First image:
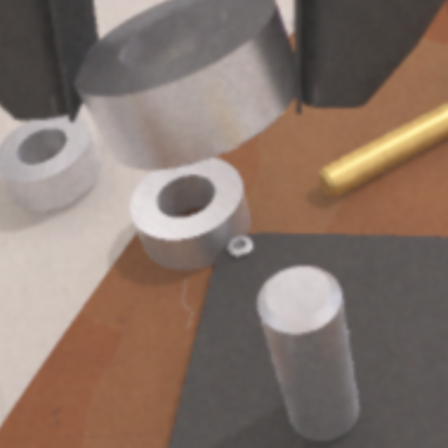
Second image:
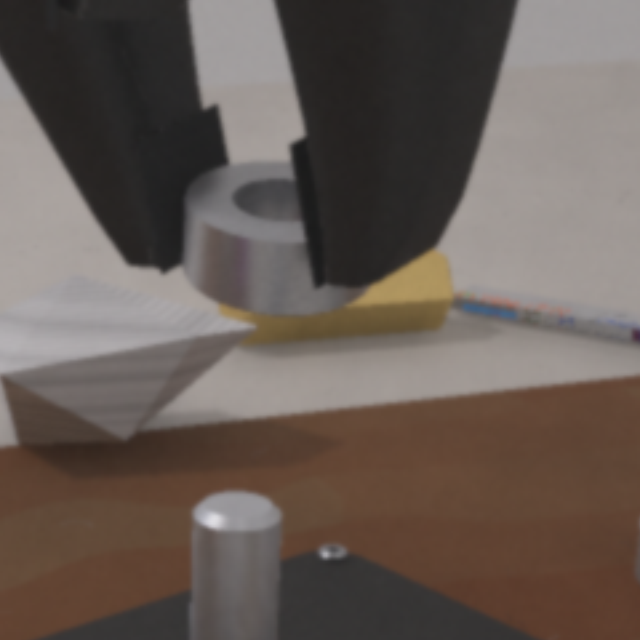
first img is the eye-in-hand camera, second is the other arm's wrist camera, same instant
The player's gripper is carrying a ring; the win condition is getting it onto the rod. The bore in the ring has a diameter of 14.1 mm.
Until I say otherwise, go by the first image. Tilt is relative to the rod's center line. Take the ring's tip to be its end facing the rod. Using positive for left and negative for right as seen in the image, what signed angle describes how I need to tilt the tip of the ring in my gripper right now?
7.9°
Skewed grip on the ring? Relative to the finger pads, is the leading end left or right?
right
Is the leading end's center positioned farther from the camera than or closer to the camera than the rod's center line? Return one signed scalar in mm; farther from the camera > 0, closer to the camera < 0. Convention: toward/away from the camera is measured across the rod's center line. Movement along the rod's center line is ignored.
3
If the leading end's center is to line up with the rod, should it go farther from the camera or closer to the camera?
closer
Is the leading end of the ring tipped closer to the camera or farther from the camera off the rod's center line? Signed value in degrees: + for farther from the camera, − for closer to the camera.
-10.4
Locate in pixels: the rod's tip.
(298, 293)
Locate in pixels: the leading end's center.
(203, 107)
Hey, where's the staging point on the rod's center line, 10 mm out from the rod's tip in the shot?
(289, 251)
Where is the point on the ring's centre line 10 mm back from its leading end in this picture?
(175, 42)
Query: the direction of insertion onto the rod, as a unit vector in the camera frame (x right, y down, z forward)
[0.08, 0.58, 0.81]
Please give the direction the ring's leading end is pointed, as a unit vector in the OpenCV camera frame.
[0.26, 0.67, 0.70]
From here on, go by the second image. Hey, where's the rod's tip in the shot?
(237, 504)
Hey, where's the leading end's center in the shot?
(277, 271)
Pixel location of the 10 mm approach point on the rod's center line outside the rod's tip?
(239, 443)
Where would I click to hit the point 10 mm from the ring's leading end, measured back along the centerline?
(282, 206)
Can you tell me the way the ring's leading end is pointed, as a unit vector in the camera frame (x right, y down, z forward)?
[-0.02, 0.83, 0.55]
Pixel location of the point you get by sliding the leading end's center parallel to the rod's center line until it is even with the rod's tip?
(268, 519)
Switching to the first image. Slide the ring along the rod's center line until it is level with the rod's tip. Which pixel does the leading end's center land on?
(253, 290)
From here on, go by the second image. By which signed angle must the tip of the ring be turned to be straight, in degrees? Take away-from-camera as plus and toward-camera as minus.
-12.9°
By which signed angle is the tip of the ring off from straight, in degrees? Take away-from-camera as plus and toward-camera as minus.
+12.9°
